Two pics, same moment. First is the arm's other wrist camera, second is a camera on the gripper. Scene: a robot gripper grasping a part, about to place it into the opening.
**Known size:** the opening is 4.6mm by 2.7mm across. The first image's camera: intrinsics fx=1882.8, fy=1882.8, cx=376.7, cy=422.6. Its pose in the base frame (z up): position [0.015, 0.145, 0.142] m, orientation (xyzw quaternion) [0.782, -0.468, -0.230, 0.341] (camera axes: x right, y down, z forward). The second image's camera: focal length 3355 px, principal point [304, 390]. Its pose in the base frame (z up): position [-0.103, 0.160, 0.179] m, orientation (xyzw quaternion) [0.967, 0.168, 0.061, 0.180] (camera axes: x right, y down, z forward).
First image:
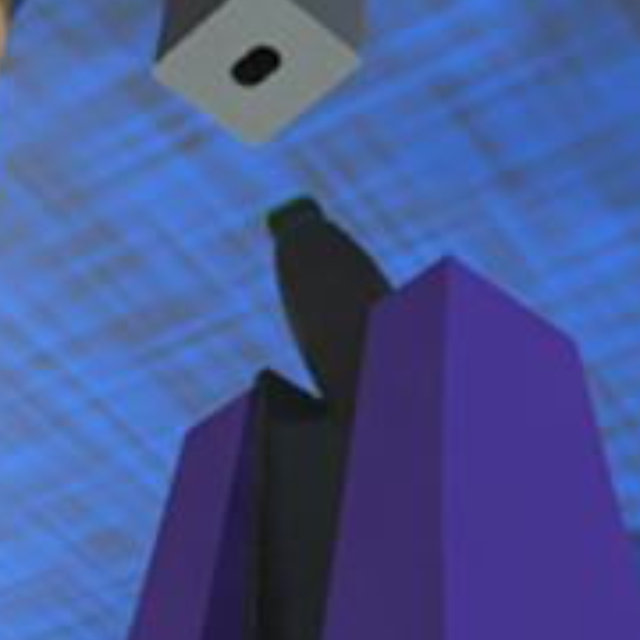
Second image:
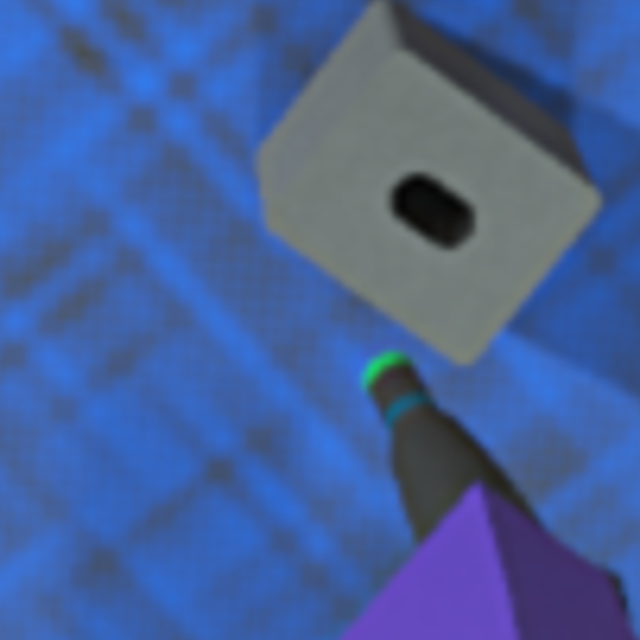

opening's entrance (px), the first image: [255, 66]
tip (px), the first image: [290, 213]
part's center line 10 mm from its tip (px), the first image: [326, 280]
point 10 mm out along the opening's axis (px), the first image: [244, 152]
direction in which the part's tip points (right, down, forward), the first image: [-0.28, -0.55, 0.79]
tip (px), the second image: [394, 386]
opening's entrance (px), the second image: [432, 210]
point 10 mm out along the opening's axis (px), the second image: [453, 282]
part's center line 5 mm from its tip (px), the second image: [433, 456]
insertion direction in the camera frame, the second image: [-0.06, -0.37, 0.93]
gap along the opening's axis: 12.8 mm
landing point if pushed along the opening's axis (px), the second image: [372, 288]
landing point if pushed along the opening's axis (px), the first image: [302, 101]
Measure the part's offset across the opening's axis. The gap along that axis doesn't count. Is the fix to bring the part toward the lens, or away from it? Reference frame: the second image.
Toward the lens, 3.0 mm.
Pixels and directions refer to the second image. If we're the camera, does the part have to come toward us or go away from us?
toward us
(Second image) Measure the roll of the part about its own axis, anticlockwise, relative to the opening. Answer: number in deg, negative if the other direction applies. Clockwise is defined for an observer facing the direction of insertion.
-27.0
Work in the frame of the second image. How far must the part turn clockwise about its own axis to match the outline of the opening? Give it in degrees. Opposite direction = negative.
-27.0
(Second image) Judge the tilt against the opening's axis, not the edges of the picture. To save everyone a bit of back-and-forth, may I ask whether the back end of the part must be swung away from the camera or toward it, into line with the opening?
Toward
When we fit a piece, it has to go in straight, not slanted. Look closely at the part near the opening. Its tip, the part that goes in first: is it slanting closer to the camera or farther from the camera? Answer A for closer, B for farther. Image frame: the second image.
A
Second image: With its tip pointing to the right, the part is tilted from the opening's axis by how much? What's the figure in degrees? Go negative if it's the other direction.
-10.6
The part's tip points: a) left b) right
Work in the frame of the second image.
a
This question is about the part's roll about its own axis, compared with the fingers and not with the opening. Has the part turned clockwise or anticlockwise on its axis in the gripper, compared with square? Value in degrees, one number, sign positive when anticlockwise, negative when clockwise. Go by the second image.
-27.6
